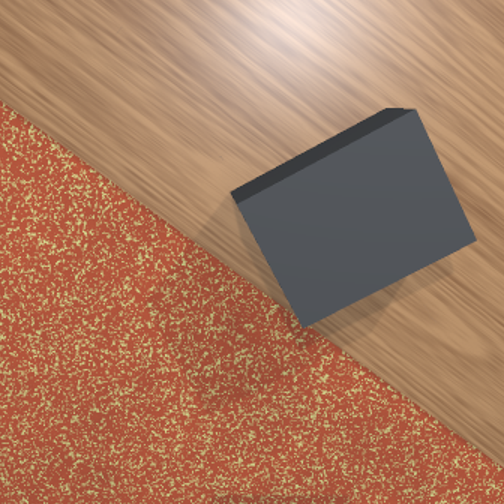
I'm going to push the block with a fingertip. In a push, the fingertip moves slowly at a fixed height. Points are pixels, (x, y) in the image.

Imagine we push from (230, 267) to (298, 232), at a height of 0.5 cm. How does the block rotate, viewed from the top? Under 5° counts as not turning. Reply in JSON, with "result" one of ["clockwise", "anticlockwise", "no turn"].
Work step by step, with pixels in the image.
In the image, it goes mostly right.
The center of mass is at (345, 214). Projected to the push's height, it's at (338, 209).
The push's line passes through the center of mass.
Pushing right, through the center of mass, slides it with almost no turn.
Answer: {"result": "no turn"}
